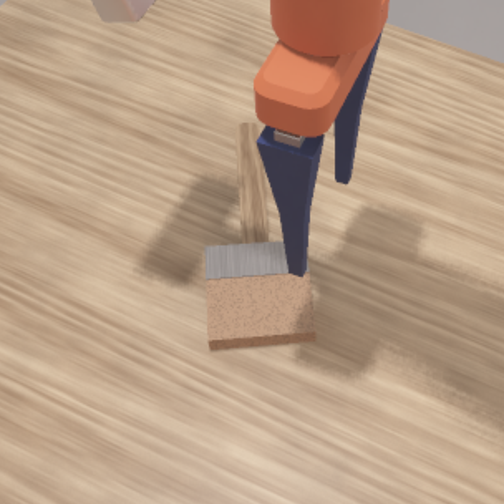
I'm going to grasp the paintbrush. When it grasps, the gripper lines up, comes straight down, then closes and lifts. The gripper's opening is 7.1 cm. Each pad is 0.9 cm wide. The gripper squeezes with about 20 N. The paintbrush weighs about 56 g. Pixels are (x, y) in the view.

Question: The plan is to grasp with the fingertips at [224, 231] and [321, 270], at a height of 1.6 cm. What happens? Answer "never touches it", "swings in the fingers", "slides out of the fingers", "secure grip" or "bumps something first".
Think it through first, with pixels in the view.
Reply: Way in: clear.
Between the pads: nothing. They close 0.3 cm short of it.
Answer: never touches it
